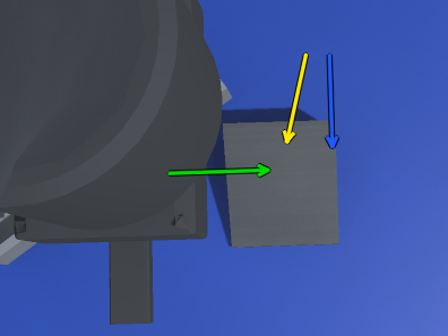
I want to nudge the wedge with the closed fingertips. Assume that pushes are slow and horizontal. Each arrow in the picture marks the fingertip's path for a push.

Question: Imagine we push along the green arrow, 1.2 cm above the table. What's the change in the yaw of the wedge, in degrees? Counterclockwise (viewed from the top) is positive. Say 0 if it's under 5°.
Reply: 0
